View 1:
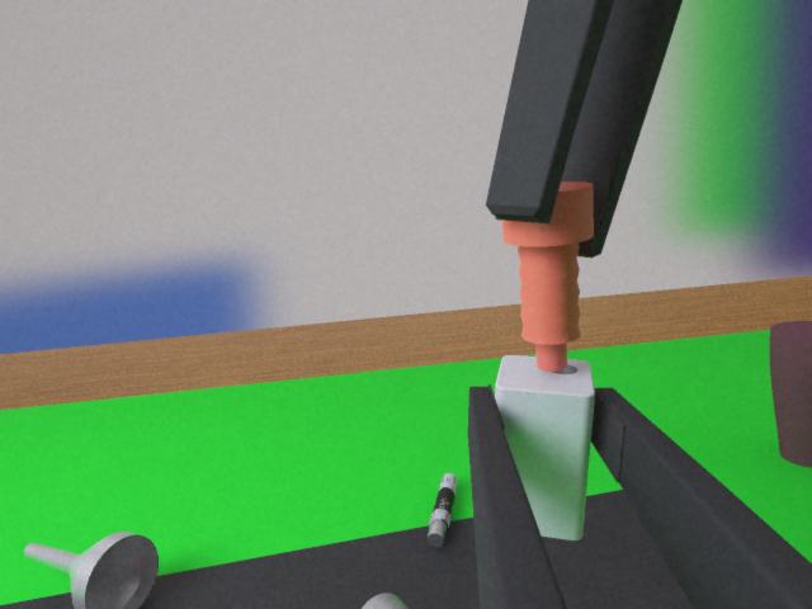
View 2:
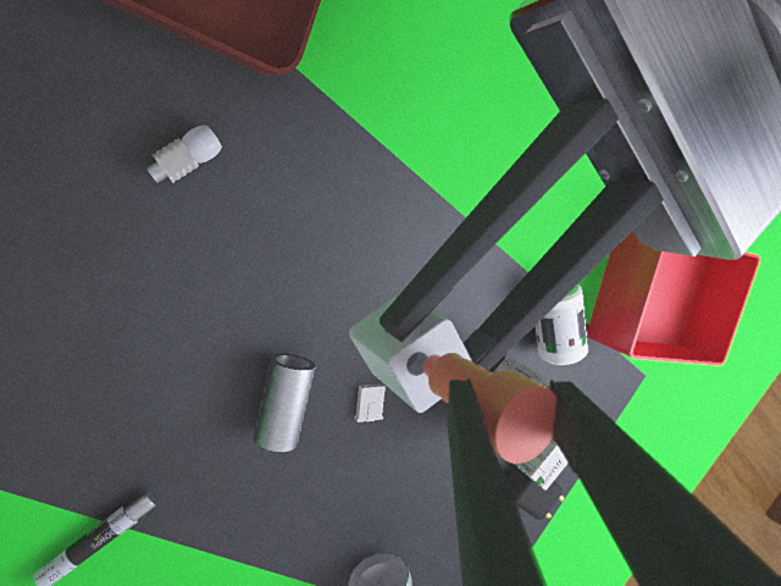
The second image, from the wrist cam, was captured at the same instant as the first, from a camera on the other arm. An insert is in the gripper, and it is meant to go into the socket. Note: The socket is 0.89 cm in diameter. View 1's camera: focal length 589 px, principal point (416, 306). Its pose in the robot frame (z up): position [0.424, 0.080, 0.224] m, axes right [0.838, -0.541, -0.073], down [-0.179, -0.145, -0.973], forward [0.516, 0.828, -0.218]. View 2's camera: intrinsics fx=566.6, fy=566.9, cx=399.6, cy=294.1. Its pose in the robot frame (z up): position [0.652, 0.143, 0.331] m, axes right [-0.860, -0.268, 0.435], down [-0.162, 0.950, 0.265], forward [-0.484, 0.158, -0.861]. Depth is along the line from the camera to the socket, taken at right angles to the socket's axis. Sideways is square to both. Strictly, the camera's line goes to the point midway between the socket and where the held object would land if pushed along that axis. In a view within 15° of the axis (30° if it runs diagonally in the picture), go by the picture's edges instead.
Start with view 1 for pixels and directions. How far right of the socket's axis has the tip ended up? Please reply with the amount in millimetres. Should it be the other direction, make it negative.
-3.0
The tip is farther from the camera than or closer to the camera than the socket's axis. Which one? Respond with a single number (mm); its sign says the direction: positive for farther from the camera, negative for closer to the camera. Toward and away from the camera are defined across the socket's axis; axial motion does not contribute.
-4.1
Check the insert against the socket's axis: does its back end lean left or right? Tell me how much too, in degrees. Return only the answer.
5° left
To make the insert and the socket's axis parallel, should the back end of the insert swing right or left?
Right
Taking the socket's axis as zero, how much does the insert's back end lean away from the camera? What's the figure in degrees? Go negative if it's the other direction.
-3
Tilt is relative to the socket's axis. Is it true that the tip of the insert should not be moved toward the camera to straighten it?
No
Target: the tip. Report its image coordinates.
(552, 366)
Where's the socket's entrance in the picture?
(562, 368)
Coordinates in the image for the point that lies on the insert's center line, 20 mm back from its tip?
(549, 298)
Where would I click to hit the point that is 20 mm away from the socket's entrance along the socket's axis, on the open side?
(567, 302)
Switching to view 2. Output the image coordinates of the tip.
(432, 365)
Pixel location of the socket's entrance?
(417, 363)
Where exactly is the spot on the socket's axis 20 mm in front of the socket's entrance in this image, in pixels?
(444, 382)
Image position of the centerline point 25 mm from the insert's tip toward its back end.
(474, 391)
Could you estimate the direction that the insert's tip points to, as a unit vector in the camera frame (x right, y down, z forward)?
[-0.49, -0.23, 0.84]
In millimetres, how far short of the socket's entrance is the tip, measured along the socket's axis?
2.0 mm
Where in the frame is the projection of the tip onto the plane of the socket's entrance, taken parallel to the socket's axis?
(430, 363)
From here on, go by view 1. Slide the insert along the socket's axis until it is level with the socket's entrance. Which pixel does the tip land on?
(551, 372)
